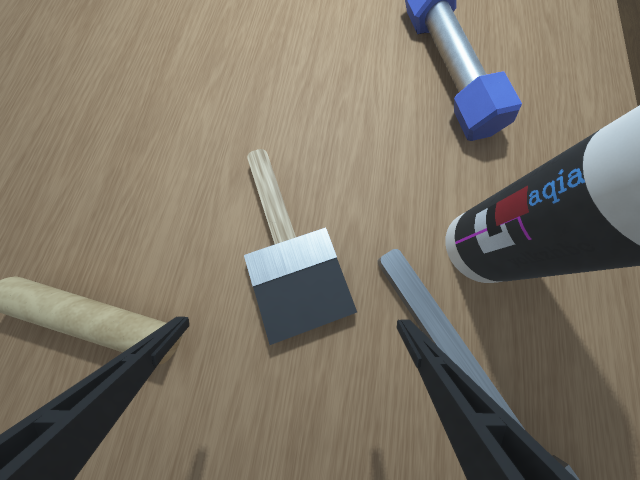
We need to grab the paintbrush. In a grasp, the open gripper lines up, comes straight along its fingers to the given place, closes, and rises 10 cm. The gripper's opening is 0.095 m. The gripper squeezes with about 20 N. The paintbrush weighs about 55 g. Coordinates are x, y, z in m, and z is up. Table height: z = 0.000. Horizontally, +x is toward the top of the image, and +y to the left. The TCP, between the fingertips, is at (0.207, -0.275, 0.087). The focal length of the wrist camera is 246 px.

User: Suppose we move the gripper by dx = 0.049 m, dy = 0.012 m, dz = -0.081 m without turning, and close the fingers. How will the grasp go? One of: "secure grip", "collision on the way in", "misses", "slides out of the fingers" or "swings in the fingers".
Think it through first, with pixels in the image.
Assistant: Open fingertips: (231, 252) and (346, 254)
Their height above the table: 0.006 m
Way in: clear.
The fingers overlap it by 0.009 m from their tips.
Width at the pads: 0.074 m
Once gripped, the pads press on it about 10° from head-on.
Weight: about 55 g
Center of mass: (290, 254)
The pads can hold that.
Answer: secure grip
